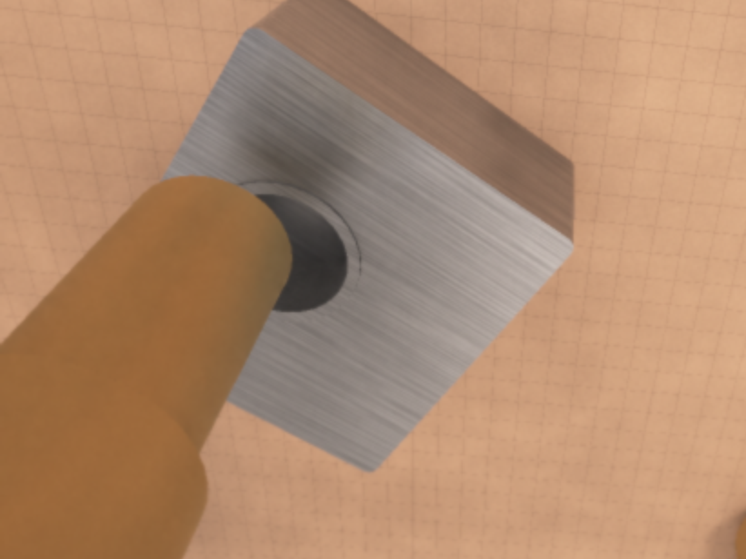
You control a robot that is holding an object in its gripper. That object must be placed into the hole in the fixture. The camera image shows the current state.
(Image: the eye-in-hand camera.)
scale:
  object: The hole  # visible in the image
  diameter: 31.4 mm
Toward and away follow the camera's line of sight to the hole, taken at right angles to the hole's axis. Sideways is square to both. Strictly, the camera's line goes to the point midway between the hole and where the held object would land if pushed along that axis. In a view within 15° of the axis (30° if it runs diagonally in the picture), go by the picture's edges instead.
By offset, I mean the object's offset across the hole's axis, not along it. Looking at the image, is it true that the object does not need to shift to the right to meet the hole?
No
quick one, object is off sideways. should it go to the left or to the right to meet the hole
to the right
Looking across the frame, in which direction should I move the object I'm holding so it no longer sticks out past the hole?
To the right.
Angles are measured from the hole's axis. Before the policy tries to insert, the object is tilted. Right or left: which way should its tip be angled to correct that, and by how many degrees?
Right, 2 degrees
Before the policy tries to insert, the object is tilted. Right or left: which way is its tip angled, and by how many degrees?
Left, 2 degrees
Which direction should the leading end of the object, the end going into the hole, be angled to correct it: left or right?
right
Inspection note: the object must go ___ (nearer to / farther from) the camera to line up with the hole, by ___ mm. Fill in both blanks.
Farther from, 12.0 mm
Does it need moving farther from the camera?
Yes.
